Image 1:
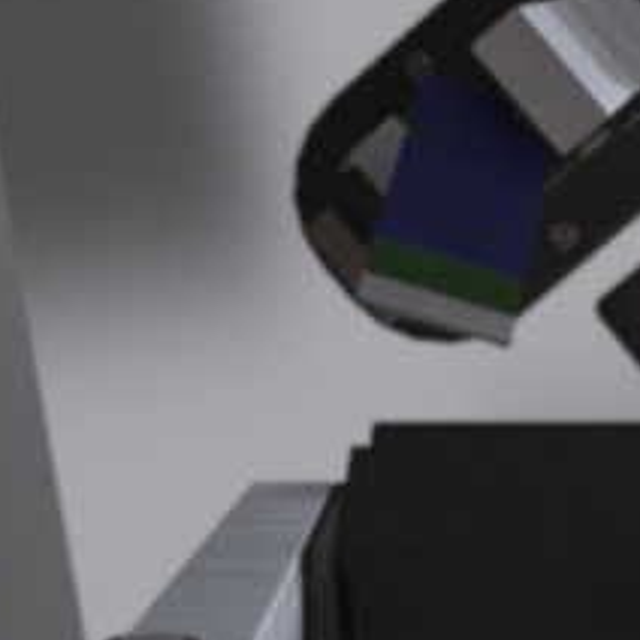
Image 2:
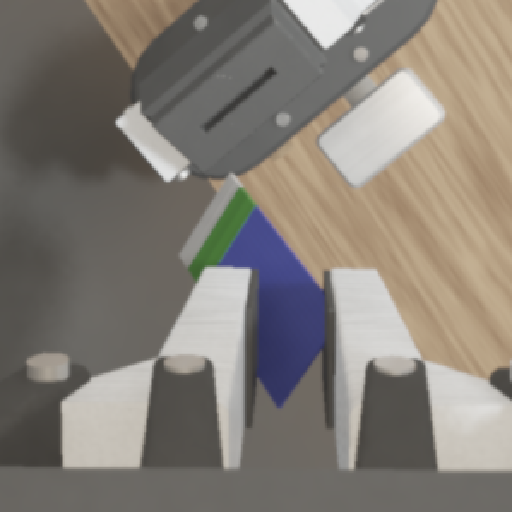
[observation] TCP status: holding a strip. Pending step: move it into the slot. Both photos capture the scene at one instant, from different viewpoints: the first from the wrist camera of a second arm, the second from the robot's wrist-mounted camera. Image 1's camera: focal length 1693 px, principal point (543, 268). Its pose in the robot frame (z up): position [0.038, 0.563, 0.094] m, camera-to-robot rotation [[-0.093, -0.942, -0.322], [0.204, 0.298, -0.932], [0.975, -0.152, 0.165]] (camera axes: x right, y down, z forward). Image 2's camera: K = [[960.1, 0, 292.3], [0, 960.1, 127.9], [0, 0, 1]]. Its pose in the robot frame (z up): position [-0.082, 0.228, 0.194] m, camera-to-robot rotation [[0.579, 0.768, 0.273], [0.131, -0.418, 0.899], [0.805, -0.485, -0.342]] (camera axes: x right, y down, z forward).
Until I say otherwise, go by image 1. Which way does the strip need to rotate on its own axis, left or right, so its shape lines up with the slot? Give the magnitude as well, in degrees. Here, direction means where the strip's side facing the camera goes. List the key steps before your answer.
Across its tip, its midline runs from (355, 300) to (510, 346)
Matched to the slot, that would run from (354, 315) to (512, 332)
So it's rolled about 18° right
Answer: 18 degrees left

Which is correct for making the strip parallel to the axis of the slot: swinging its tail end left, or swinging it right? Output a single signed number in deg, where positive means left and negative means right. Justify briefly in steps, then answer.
Tip at (432, 323)
30 mm back along its center line: (478, 141)
If it were straight, that would be at (445, 203)
The difference has a component of 30.7 px right
At about 7.69 px/mm, that's 30.7 / 7.69 = 4.0 mm
Its tail end leans asin(4.0 / 30) = 8° that way, so its tip points left
Answer: 8

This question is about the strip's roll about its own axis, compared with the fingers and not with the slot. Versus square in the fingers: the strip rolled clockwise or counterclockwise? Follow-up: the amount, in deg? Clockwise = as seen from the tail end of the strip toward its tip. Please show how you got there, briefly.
Across its tip, its midline runs from (355, 300) to (510, 346)
Square in the fingers, that would run from (379, 277) to (484, 367)
So it's rolled about 36° clockwise
Answer: 36 degrees clockwise

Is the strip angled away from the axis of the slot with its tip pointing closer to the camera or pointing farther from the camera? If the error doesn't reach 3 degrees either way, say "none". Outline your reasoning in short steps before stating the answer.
Tip at (432, 323)
30 mm back along its center line: (478, 141)
If it were straight, that would be at (445, 203)
The difference has a component of 70.6 px closer to the camera
At about 6.85 px/mm, that's 70.6 / 6.85 = 10.3 mm
Its tail end leans asin(10.3 / 30) = 20° that way, so its tip points farther from the camera
Answer: farther
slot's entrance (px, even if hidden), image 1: (543, 483)
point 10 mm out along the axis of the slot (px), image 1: (543, 425)
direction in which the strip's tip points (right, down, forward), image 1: [-0.15, 0.76, -0.64]
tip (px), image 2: (206, 215)
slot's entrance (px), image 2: (238, 101)
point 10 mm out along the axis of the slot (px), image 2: (243, 122)
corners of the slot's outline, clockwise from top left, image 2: (199, 128), (270, 67), (276, 73), (205, 133)
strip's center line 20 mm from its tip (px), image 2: (255, 285)
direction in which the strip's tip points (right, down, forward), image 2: [-0.48, -0.53, 0.70]
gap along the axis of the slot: 29.7 mm
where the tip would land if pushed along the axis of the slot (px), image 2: (194, 141)
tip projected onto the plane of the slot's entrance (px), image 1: (416, 478)

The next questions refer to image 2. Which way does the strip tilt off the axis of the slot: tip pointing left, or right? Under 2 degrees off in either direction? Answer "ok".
left

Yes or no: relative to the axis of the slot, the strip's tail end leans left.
no
